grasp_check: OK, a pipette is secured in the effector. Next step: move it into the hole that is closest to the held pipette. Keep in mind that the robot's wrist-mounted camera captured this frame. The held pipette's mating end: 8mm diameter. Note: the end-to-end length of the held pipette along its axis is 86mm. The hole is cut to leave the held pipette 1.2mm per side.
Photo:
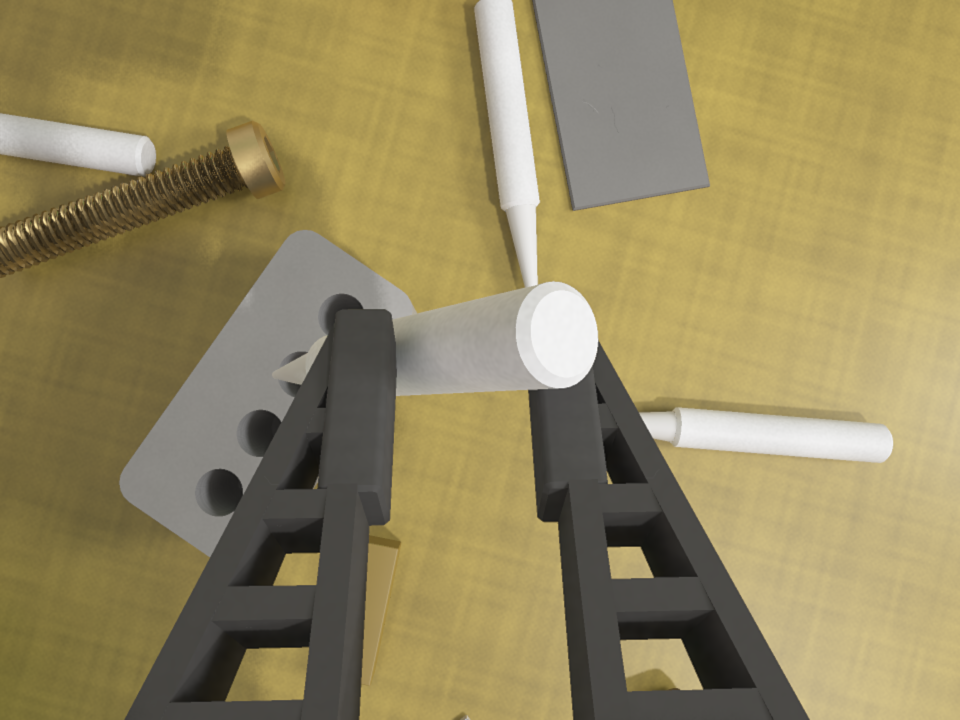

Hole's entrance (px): [301, 374]
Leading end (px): [276, 374]
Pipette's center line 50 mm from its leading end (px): [393, 358]
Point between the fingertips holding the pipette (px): [461, 331]
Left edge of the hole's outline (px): [277, 374]
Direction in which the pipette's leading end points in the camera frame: [-0.56, 0.06, 0.83]
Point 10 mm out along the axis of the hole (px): [290, 373]
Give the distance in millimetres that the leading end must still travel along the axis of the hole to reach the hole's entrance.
Unclear from nearly end-on: roughly 12 to 30 mm. A side view would settle it.
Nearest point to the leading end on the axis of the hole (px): [280, 371]
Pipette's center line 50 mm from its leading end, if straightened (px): [173, 363]
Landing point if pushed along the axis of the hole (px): [297, 377]
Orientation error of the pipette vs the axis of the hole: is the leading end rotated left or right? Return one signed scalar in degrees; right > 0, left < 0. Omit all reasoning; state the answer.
-33
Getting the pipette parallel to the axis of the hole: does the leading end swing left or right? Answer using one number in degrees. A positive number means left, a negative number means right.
-33
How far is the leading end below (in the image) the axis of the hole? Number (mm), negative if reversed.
+0.6
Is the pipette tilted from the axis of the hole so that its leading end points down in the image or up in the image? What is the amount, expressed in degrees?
Down, 1 deg
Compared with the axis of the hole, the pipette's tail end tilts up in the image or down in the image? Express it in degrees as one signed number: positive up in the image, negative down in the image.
+1
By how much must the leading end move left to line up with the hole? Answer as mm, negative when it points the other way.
-0.8
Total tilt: 33 deg
